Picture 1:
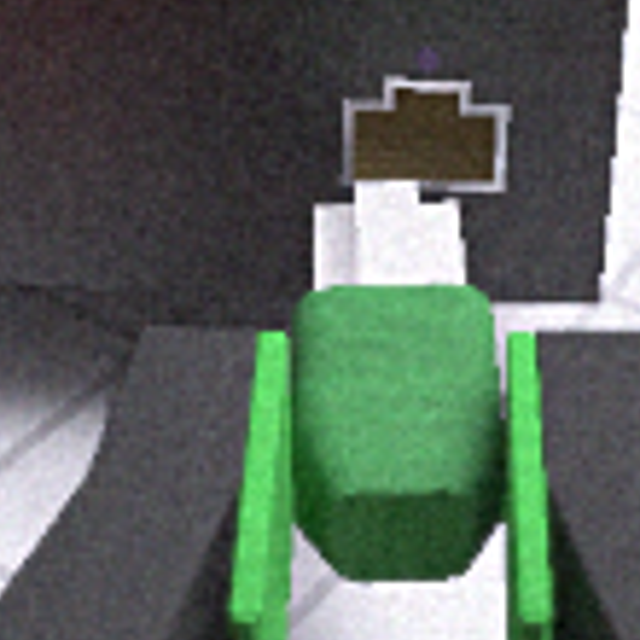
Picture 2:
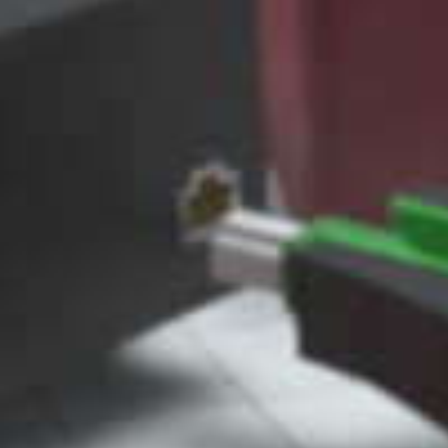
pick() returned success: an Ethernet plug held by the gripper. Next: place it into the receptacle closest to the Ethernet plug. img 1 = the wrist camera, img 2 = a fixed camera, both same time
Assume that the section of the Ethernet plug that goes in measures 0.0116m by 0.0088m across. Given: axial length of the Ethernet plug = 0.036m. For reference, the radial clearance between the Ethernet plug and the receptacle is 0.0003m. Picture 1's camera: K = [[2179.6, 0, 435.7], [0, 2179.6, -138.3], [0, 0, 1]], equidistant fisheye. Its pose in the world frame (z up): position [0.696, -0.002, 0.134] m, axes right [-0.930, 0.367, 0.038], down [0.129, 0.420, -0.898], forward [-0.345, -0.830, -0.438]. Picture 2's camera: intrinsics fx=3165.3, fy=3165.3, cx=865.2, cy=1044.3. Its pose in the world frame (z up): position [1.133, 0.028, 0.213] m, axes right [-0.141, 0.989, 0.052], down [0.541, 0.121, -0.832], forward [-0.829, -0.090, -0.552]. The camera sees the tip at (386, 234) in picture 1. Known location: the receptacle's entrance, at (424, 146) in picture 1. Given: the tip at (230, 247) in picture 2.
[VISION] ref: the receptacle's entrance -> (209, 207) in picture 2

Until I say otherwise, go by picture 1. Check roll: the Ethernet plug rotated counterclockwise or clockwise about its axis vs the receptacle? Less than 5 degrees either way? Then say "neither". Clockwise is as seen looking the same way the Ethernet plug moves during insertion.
neither
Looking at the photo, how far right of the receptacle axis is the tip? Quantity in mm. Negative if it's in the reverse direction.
-3.0
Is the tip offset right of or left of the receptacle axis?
Left
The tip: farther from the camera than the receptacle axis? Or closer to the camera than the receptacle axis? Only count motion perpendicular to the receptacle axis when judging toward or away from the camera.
Farther
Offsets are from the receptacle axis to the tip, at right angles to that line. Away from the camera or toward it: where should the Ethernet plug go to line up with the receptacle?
Toward it
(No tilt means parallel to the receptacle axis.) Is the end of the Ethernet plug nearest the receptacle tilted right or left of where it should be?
left
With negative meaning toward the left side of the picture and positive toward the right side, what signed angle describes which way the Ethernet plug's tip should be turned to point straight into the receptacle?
+3°
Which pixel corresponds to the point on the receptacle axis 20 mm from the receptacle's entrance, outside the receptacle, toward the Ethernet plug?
(422, 290)
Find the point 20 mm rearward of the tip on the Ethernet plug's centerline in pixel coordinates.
(394, 391)
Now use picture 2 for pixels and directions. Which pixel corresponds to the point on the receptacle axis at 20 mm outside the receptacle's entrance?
(306, 232)
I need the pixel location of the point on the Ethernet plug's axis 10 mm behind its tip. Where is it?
(280, 260)
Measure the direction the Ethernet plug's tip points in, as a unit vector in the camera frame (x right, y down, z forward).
[-0.89, -0.30, 0.34]
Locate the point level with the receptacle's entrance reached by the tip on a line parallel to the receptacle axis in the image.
(199, 238)
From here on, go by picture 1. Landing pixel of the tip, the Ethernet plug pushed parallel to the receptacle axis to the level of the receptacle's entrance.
(388, 190)
